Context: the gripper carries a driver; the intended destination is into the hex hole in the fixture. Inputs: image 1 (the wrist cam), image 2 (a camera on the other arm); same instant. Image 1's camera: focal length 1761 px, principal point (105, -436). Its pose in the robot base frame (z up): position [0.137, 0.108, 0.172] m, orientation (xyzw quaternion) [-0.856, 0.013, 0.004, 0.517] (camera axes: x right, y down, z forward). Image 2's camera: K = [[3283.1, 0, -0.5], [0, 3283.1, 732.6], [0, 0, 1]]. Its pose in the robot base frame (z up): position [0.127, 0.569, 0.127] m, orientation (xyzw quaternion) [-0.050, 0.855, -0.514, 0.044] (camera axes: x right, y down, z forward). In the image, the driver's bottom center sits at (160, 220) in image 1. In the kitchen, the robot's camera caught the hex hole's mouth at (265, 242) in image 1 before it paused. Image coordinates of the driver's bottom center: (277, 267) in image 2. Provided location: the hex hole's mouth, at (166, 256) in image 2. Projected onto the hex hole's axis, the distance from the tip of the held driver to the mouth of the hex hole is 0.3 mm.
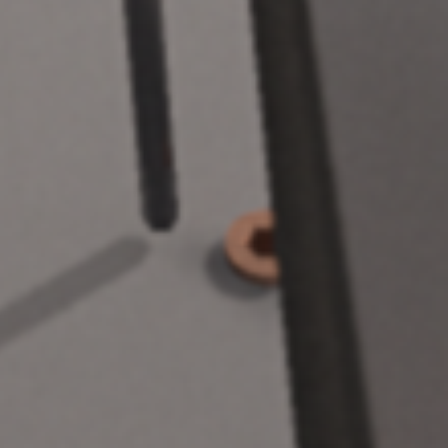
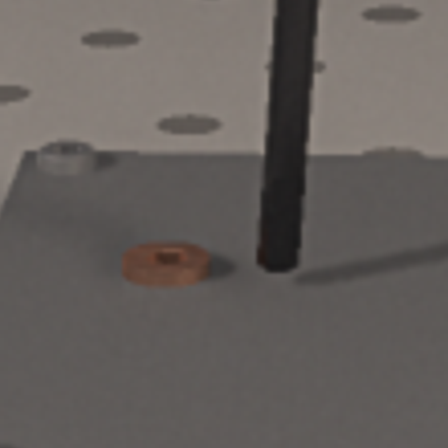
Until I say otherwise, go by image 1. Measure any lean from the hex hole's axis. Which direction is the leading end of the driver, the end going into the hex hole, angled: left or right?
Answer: right

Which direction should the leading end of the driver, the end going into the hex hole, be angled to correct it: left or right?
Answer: left

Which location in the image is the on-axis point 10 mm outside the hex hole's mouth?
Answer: (267, 177)

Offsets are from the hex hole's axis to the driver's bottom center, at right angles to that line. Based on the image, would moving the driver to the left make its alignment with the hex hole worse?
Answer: Yes

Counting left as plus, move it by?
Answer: -11.9 mm

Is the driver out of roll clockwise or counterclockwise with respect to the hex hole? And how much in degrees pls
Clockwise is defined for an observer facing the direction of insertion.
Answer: Can't tell exactly from this view: somewhere between 14.0 degrees clockwise and 17.0 degrees counterclockwise. I'd look again from closer, or from another side.

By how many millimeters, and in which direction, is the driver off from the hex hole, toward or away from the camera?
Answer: 2.4 mm away from the camera

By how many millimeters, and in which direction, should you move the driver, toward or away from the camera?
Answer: 2.4 mm toward the camera

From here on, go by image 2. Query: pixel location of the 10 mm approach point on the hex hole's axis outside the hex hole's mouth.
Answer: (166, 162)

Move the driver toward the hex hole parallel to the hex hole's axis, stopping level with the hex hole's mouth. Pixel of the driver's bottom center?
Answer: (277, 269)

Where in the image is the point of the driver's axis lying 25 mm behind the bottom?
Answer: (295, 25)

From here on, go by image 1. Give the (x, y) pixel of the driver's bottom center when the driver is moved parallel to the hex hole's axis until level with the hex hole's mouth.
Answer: (160, 221)
